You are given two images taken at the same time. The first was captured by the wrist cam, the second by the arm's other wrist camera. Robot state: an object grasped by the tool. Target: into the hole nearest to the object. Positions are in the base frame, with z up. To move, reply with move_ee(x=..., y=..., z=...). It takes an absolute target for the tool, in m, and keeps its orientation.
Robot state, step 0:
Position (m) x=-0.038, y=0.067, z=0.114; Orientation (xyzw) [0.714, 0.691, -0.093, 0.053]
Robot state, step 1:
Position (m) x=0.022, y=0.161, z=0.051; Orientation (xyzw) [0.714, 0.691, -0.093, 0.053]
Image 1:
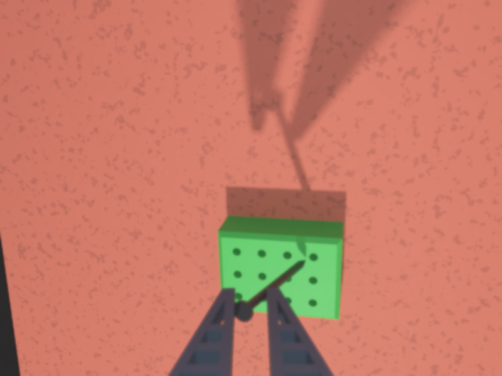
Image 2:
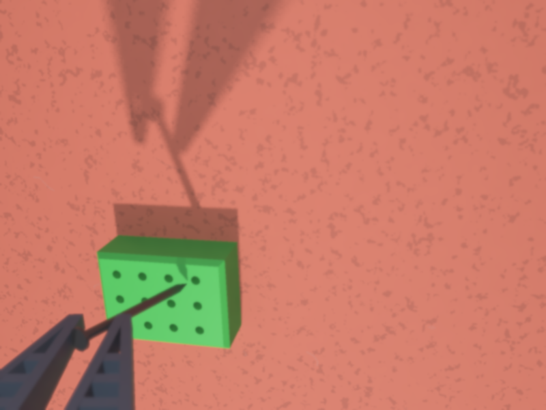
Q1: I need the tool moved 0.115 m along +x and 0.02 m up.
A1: move_ee(x=0.137, y=0.161, z=0.071)

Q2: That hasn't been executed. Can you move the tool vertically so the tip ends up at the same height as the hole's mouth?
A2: move_ee(x=0.022, y=0.161, z=0.050)
